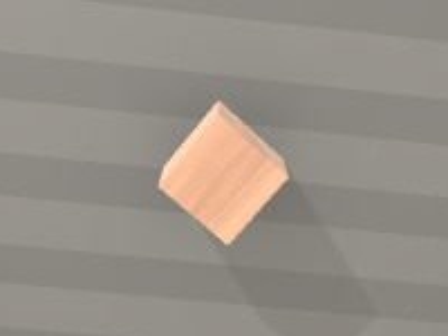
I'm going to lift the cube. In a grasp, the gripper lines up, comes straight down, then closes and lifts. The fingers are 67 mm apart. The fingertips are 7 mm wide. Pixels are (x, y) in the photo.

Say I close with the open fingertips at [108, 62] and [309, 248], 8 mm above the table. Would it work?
Yes.
